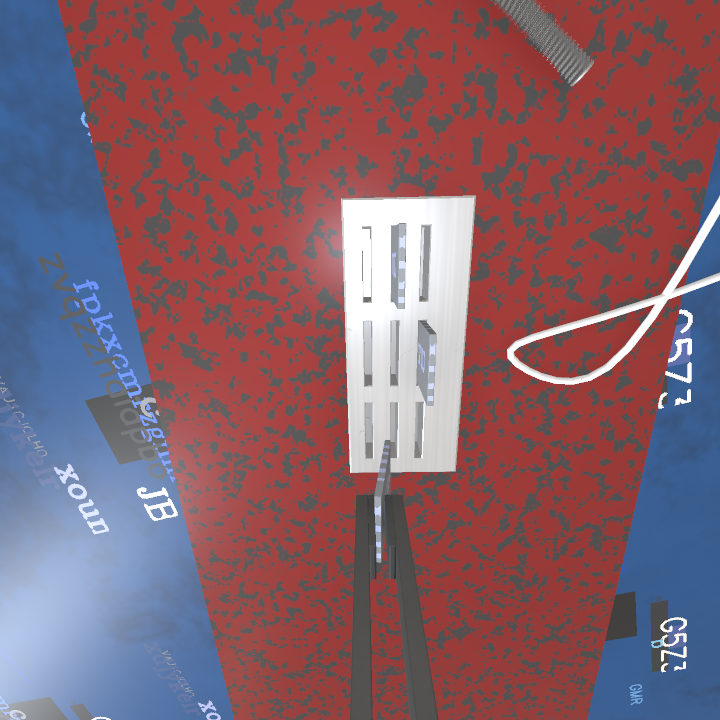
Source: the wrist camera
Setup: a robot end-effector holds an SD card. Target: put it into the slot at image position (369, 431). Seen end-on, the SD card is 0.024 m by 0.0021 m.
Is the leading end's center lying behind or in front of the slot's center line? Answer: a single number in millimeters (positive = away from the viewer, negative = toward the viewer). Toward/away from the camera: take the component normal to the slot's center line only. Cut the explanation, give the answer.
11.1
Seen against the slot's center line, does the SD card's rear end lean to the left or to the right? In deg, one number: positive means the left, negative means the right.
9
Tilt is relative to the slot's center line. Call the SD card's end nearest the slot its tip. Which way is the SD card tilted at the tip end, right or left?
Right
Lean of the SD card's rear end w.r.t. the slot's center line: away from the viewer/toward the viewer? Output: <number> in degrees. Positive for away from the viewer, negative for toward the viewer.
-1
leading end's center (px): (387, 467)
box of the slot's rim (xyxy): [365, 403, 373, 458]
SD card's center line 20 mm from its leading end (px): (382, 503)
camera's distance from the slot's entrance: 14.1 cm
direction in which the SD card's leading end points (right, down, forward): [0.16, -0.29, 0.94]
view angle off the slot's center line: 29°
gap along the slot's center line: 8.5 mm
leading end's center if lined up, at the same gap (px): (369, 443)
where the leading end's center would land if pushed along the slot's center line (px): (386, 455)
